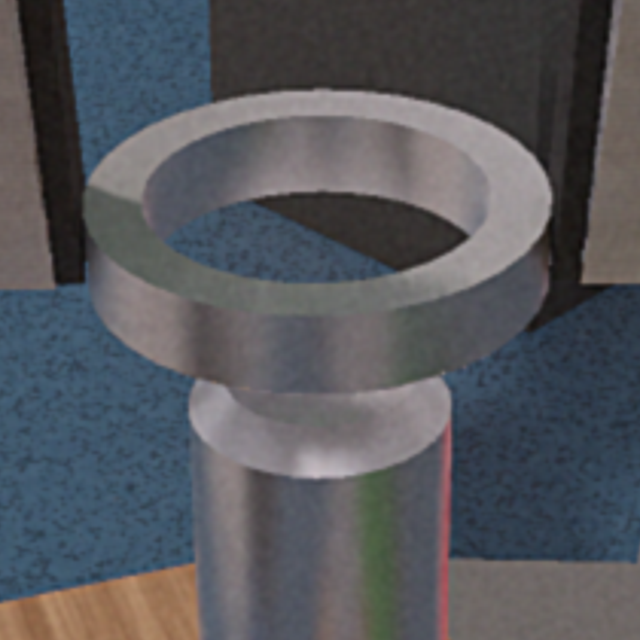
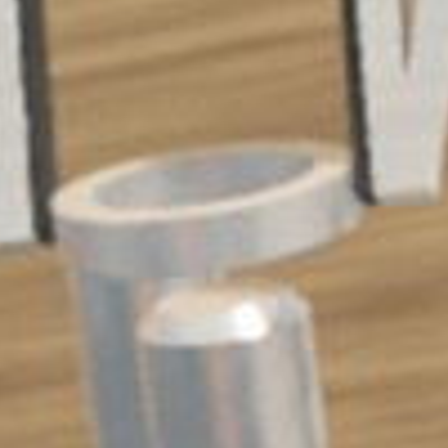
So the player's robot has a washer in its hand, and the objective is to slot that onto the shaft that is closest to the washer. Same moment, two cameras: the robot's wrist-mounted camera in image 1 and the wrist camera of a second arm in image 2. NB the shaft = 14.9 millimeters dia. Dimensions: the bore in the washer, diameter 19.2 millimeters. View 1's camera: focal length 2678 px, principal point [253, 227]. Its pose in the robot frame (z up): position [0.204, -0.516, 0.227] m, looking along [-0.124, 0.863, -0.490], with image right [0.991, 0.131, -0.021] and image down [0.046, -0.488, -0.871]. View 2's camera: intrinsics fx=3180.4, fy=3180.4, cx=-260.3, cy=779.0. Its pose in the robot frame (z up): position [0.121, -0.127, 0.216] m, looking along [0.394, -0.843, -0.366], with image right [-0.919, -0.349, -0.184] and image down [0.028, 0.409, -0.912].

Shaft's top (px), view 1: [319, 372]
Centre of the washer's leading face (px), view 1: [317, 273]
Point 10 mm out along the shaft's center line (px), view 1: [317, 217]
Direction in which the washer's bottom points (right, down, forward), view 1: [0.03, 0.87, 0.49]
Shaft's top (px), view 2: [218, 296]
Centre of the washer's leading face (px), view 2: [208, 237]
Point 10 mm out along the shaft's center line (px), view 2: [203, 182]
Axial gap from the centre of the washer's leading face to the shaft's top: 6 mm
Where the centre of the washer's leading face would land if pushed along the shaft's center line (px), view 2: [217, 301]
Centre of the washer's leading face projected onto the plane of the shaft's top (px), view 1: [318, 358]
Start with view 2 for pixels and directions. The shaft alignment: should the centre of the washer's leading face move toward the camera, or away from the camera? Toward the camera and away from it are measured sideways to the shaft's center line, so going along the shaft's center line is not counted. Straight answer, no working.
Away
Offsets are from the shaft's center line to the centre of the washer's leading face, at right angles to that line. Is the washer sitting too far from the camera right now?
No
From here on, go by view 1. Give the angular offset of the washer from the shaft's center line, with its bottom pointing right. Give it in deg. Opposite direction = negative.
0
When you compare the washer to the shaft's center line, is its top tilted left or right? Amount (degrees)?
0 deg
